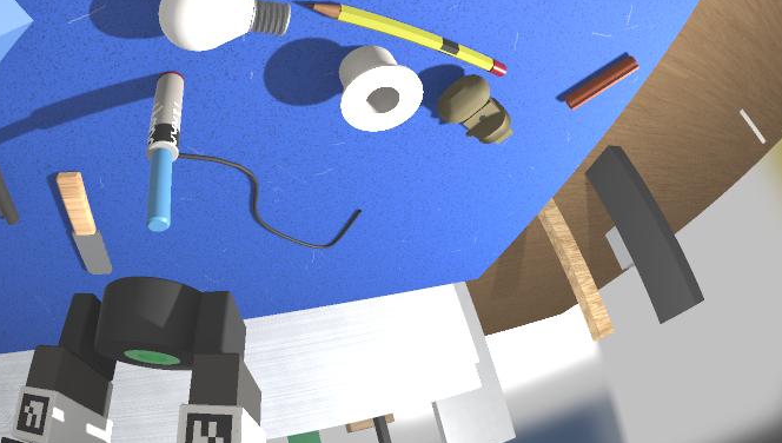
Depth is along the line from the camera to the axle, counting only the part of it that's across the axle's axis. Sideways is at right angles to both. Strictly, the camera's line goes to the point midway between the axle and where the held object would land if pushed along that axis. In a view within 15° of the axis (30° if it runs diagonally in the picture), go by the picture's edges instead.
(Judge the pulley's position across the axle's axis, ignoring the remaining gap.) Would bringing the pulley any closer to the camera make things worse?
No
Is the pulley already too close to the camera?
No
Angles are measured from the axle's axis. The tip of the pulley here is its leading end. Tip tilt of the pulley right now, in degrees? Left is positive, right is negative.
-10°
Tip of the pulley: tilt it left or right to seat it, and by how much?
Left by 10°
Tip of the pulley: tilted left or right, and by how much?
Right by 10°
